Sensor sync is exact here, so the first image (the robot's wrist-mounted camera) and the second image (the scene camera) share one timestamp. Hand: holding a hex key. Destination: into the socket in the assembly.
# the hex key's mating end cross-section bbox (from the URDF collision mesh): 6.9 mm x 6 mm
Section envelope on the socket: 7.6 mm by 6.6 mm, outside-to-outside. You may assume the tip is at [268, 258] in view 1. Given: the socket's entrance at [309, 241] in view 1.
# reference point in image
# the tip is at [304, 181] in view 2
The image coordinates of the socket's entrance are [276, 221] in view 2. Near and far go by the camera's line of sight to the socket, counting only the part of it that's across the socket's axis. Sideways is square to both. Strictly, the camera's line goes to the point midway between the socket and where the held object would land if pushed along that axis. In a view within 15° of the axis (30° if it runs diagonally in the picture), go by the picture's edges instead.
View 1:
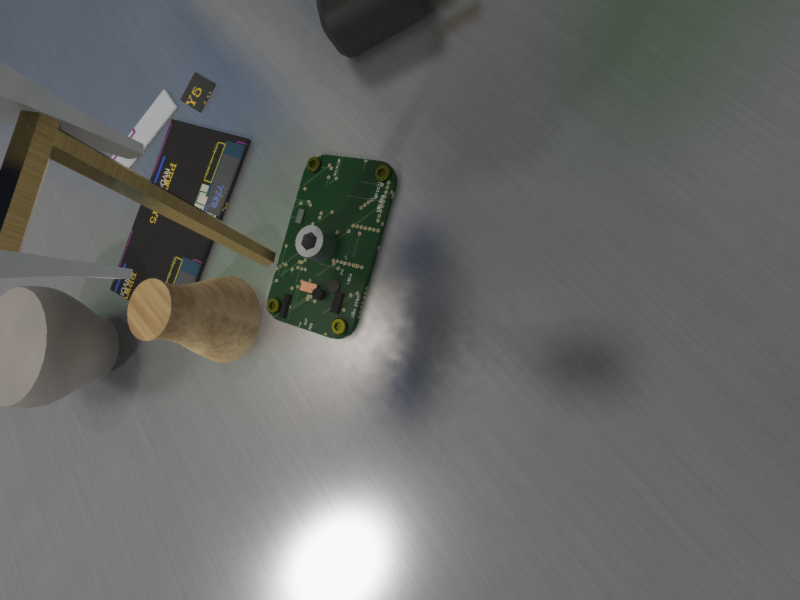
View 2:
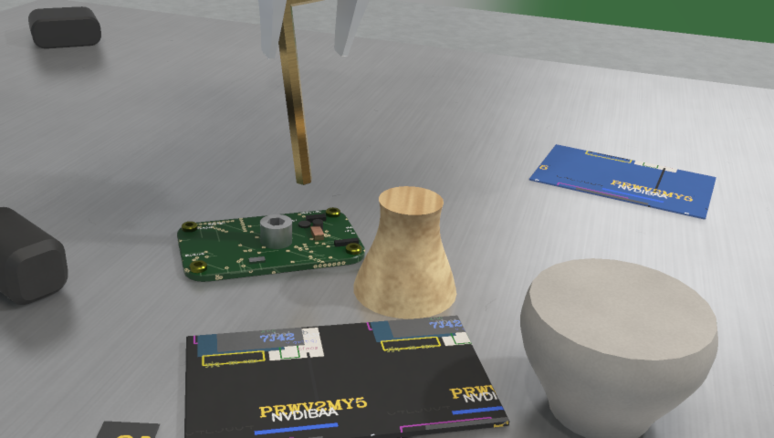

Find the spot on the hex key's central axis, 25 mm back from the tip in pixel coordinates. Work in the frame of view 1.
[217, 230]
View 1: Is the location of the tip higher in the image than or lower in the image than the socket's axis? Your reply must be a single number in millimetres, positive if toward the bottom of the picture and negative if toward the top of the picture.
+11.5
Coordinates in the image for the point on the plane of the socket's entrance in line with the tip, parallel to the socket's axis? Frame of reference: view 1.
[298, 268]
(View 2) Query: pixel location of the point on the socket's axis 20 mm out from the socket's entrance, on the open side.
[275, 177]
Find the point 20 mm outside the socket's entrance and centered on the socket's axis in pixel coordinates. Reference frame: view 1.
[276, 226]
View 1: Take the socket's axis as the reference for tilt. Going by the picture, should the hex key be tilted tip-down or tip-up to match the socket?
tip-up
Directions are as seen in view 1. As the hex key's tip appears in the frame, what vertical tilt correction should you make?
Tip tilted up
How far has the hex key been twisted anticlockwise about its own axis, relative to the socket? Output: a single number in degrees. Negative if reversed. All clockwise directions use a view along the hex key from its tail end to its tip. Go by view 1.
+11
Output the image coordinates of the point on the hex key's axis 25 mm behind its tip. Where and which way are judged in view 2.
[297, 124]
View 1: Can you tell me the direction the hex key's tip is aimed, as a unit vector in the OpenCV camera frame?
[0.36, 0.23, 0.90]
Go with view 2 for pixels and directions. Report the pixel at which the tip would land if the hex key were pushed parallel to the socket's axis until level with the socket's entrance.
[304, 220]
